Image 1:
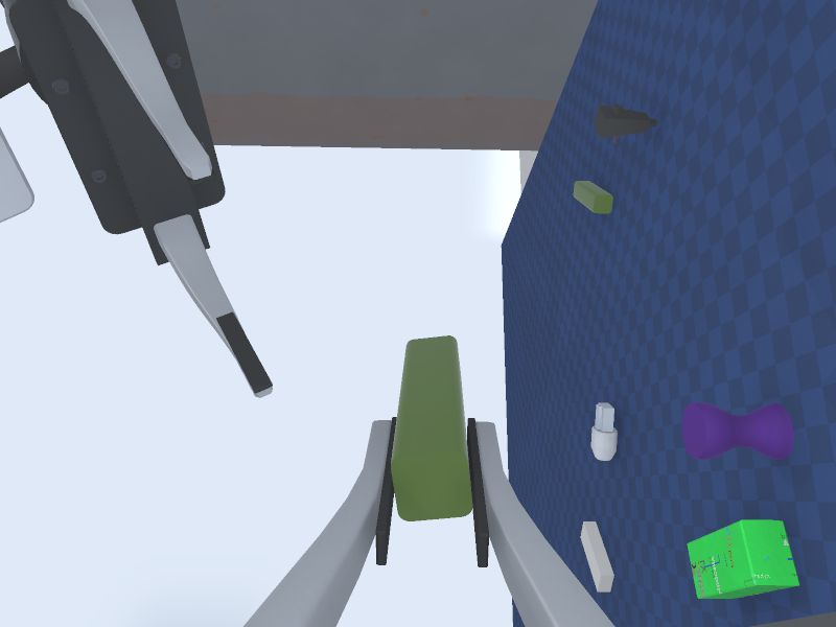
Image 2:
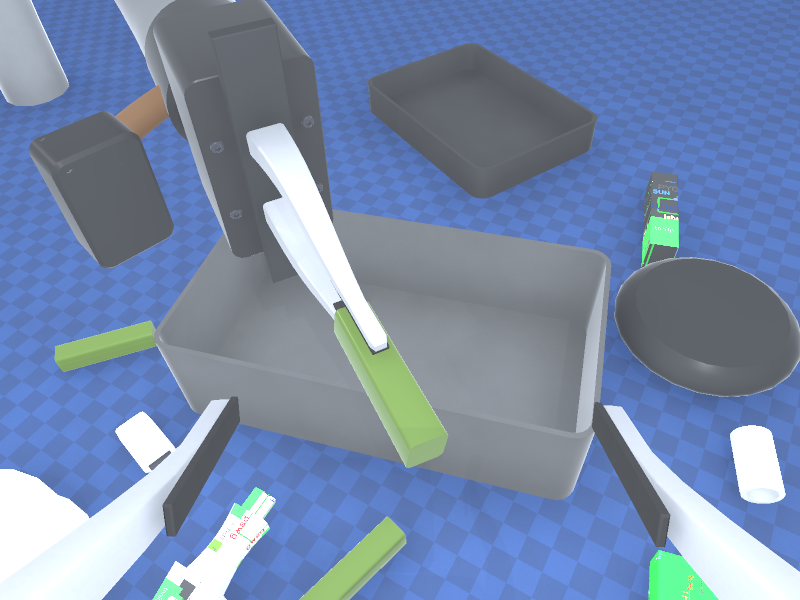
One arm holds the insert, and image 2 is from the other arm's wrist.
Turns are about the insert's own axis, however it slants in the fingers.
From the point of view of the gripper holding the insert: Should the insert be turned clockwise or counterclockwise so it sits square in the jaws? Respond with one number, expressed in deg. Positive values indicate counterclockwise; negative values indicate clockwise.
-7

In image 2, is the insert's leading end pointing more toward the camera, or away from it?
Toward

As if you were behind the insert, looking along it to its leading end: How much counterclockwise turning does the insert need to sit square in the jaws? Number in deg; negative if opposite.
-7

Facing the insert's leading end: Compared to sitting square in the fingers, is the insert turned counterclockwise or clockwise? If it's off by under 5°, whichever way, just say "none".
Clockwise

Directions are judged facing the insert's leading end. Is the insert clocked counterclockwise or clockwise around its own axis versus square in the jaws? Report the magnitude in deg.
7° clockwise
